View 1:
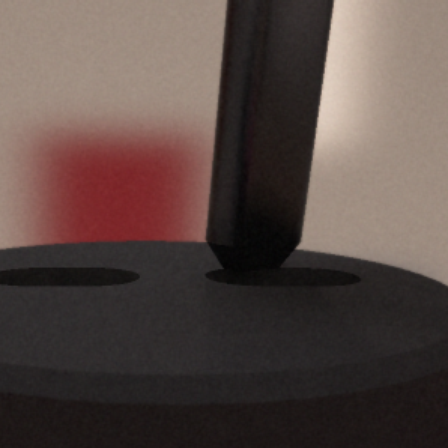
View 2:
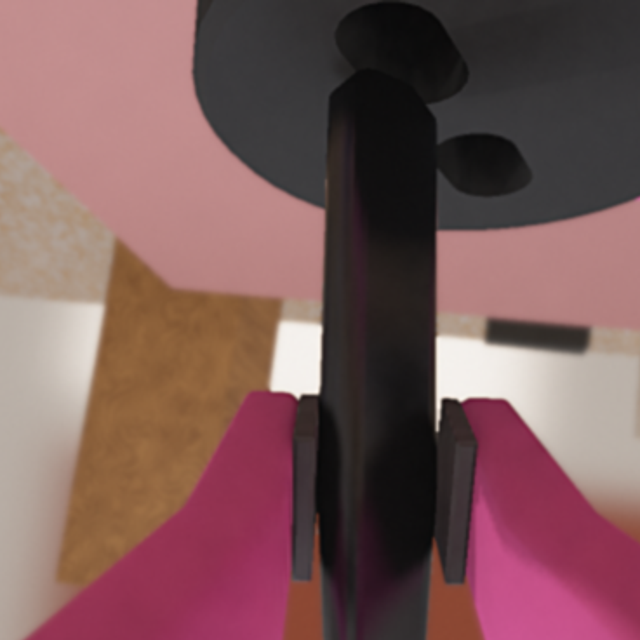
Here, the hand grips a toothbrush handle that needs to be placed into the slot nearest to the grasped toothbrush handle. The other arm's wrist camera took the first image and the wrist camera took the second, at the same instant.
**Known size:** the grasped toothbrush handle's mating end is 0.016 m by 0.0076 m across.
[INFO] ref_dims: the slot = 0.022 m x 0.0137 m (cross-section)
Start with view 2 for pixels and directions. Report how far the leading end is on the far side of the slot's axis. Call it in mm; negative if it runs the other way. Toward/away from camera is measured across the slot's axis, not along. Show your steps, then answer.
View 2: leading end at (384, 86), slot at (404, 58)
View 1: leading end at (250, 266), slot at (282, 276)
Let g be the gap along the axis, d the offset away from view 2's camera, and s the offset to the right in view 2
s ≈ -2.6 mm
In view 2 it looks 3.4 mm out along the axis: 0.82 g + 0.57 d + 0.01 s = 3.4
In view 1 it looks -4.6 mm across the axis (right is positive): -0.98 d - 0.21 s = -4.6
Solving: g = 0.5 mm, d = 5.3 mm
So: +5.3
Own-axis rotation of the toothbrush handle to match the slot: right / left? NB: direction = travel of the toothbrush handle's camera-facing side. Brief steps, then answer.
Across its leading end, its midline runs from (354, 73) to (412, 99)
Matched to the slot, that would run from (368, 65) to (398, 106)
So it's rolled about 30° left
So: Right
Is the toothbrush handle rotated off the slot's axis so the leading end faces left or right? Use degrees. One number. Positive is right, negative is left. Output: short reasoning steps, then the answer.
Leading end at (384, 86)
50 mm back along its center line: (378, 451)
If it were straight, that would be at (375, 454)
The difference has a component of 2.7 px right
At about 8.21 px/mm, that's 2.7 / 8.21 = 0.3 mm
Its tail end leans asin(0.3 / 50) = 0° that way
So: 0
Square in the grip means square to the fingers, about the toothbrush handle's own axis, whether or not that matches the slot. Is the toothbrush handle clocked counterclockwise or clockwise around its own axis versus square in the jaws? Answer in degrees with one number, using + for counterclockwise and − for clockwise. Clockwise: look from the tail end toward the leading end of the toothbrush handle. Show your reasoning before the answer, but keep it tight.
Across its leading end, its midline runs from (354, 73) to (412, 99)
Square in the fingers, that would run from (348, 84) to (419, 87)
So it's rolled about 31° clockwise
So: -31
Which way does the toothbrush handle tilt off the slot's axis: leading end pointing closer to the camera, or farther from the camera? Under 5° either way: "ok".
ok
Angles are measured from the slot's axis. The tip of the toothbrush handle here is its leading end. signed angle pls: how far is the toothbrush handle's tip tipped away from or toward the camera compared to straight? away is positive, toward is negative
+3°
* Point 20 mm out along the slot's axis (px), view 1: (293, 129)
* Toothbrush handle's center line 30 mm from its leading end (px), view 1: (276, 47)
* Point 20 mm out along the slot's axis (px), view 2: (401, 204)
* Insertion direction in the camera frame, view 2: [0.02, -0.98, 0.18]
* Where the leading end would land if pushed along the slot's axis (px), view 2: (384, 82)
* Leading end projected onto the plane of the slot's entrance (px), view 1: (250, 270)
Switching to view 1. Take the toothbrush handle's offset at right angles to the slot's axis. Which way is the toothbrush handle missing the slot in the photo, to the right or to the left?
It's missing it to the left.
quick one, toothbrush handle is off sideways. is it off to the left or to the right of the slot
to the left
